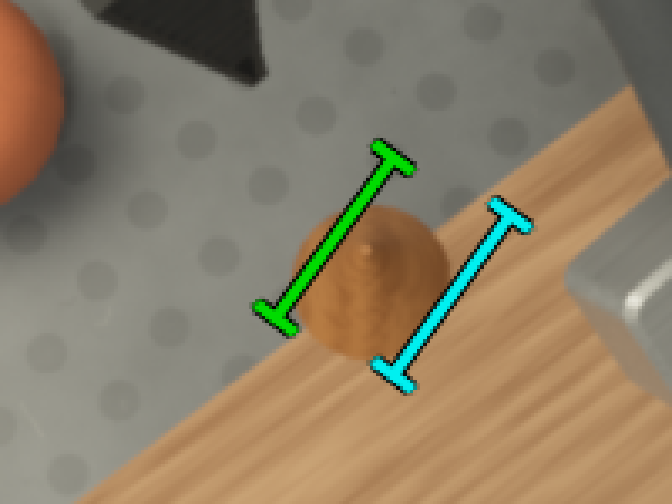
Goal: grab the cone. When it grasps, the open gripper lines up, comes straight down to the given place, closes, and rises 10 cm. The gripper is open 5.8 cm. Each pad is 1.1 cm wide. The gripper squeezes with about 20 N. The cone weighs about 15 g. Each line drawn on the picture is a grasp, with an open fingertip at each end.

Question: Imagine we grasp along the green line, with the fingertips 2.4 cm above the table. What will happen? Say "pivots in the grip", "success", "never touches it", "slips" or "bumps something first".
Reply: slips
